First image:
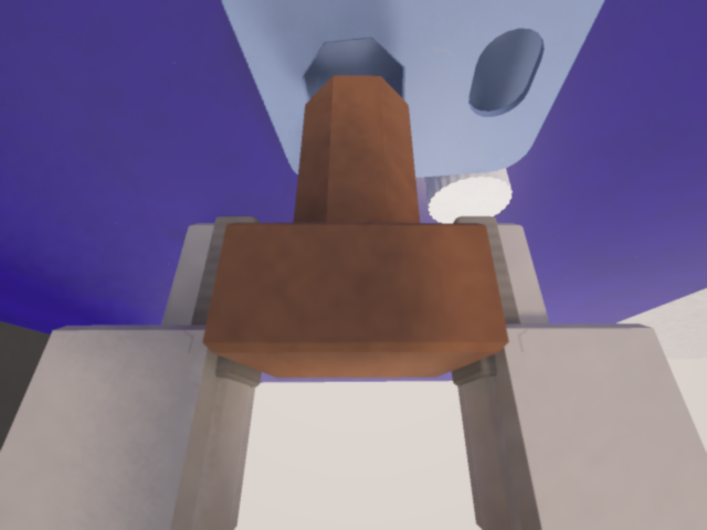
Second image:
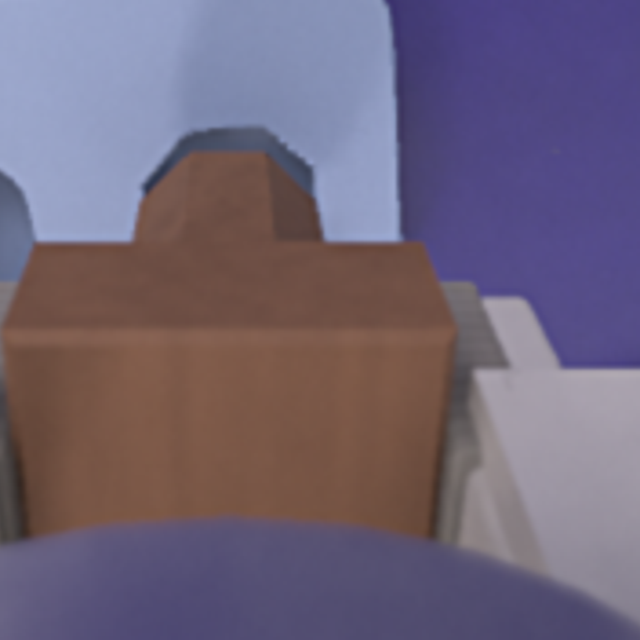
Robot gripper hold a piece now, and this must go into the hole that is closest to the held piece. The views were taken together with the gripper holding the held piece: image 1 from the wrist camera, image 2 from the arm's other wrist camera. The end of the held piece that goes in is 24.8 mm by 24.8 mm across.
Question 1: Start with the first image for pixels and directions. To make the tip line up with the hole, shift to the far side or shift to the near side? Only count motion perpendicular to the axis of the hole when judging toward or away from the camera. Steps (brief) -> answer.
The first image: tip at (356, 120), hole at (354, 92)
The second image: tip at (228, 233), hole at (232, 210)
Let g be the gap along the axis, d the offset away from the first image's camera, and s the offset to the right in the first image
s ≈ 0.6 mm
In the first image it looks 6.2 mm out along the axis: 0.59 g + 0.81 d = 6.2
In the second image it looks 3.2 mm out along the axis: 0.42 g - 0.91 d - 0.01 s = 3.2
Solving: g = 9.4 mm, d = 0.8 mm
Final answer: near side
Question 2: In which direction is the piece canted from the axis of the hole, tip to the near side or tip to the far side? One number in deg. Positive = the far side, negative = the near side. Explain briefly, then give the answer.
Tip at (356, 120)
50 mm back along its center line: (356, 311)
If it were straight, that would be at (357, 310)
The difference has a component of 1.9 px to the far side
At about 1.63 px/mm, that's 1.9 / 1.63 = 1.2 mm
Its tail end leans asin(1.2 / 50) = 1° that way, so its tip points to the near side
Final answer: -1
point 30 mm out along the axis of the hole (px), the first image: (354, 181)
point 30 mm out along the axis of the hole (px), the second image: (233, 311)
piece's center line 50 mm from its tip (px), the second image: (229, 448)
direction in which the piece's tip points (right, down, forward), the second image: [0.00, -0.42, 0.91]
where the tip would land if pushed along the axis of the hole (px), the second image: (228, 205)
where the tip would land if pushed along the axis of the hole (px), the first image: (356, 95)
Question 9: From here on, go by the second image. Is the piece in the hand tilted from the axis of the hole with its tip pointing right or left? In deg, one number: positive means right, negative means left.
0
